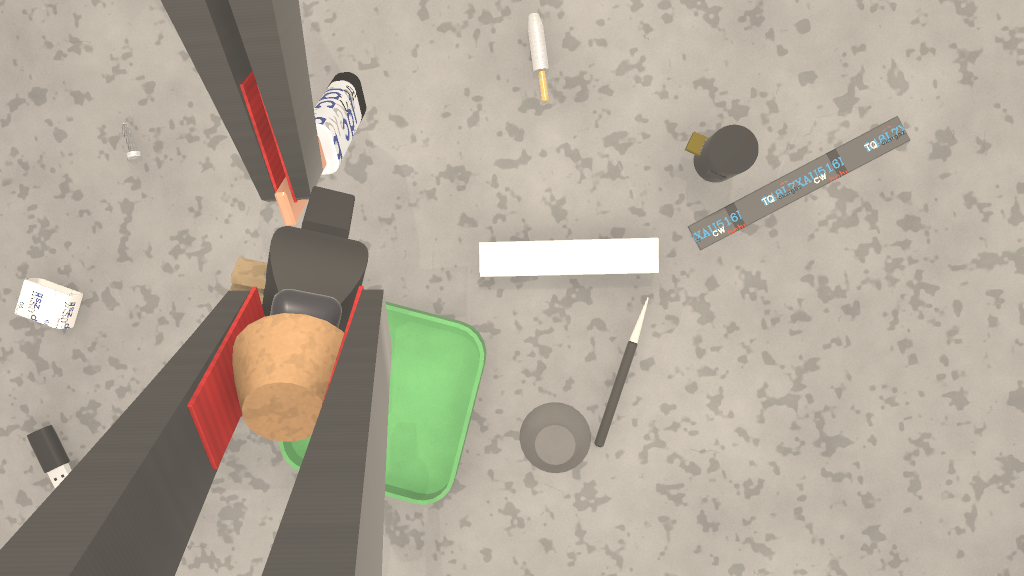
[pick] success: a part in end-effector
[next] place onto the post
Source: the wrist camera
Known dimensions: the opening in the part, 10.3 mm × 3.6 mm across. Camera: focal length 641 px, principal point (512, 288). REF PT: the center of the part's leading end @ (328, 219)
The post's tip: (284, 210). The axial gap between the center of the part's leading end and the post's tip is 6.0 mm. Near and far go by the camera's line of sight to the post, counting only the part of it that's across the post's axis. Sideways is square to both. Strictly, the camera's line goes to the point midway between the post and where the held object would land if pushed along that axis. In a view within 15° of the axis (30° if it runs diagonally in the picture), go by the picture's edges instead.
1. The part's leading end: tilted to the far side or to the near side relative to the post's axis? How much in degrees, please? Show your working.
If it were straight, the part would be seen about 33° from end-on
It's seen about 30° from end-on
Its tail end leans 33 - 30 = 3° to the near side, so its leading end points to the far side
Final answer: Far side, 3°

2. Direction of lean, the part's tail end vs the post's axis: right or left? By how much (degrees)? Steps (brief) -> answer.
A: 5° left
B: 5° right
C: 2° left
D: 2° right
Leading end at (328, 219)
50 mm back along its center line: (298, 349)
If it were straight, that would be at (270, 352)
The difference has a component of 23.7 px right
At about 5.6 px/mm, that's 23.7 / 5.6 = 4.2 mm
Its tail end leans asin(4.2 / 50) = 5° that way, so its leading end points left
Final answer: B

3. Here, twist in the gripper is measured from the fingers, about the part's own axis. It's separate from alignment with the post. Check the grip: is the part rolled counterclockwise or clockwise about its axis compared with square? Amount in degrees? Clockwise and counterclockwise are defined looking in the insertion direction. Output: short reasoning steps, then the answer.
Across its leading end, its midline runs from (307, 214) to (349, 224)
Square in the fingers, that would run from (307, 220) to (349, 218)
So it's rolled about 19° clockwise
Final answer: Clockwise, 19°

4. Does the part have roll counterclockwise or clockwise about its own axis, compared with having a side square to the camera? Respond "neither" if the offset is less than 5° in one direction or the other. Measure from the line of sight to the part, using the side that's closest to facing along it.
neither

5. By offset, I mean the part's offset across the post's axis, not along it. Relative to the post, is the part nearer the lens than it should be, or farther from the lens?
Nearer

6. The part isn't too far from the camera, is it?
No, it isn't.

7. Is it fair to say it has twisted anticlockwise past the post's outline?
No

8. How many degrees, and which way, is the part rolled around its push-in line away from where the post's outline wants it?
25° clockwise.

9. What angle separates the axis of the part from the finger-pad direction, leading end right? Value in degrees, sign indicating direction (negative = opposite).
-6
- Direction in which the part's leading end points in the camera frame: [-0.12, -0.57, 0.81]
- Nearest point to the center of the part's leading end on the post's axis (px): (278, 222)
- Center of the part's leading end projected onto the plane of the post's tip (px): (333, 208)
